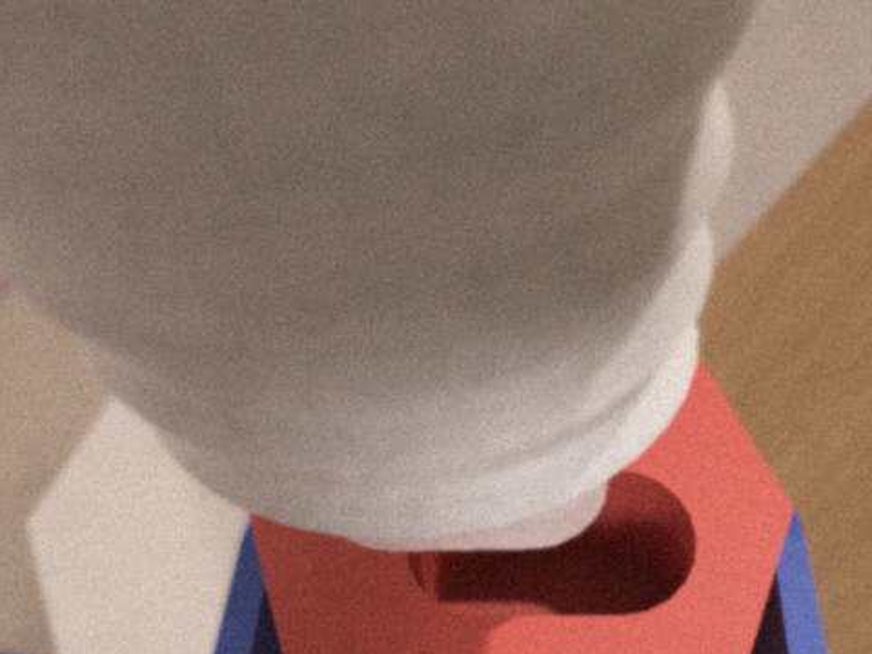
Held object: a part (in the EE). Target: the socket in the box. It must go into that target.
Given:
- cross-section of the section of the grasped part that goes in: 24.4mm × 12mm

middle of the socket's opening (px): [551, 539]
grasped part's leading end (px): [467, 488]
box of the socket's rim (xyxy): [407, 469, 695, 615]
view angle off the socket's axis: 25°
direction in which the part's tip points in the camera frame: [0.04, 0.49, 0.87]
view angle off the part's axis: 28°

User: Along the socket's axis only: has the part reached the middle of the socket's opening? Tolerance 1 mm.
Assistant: no
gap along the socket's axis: 0.0091 m
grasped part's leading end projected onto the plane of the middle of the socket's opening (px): [476, 534]

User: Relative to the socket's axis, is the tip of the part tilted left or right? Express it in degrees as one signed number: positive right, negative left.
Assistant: 3

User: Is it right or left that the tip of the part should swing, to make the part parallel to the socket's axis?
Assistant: left

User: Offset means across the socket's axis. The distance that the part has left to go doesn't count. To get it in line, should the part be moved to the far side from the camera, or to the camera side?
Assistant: To the camera side, 1.5 mm.

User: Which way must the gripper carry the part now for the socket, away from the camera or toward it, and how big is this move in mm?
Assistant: Toward the camera, 1.5 mm.

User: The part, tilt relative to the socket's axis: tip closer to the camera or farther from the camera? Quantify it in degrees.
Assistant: 2° farther

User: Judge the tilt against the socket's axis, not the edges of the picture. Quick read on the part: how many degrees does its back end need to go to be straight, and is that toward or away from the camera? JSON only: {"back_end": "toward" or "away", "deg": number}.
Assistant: {"back_end": "away", "deg": 2}

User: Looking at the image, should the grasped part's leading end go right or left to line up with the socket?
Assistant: right

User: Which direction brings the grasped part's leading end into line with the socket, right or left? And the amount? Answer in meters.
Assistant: 0.0071 m right

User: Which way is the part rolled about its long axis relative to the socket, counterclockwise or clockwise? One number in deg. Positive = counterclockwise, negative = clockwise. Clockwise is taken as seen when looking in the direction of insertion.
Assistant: 0

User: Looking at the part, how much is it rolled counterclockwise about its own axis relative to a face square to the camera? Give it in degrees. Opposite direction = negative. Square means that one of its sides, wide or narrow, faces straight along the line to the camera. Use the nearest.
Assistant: -19
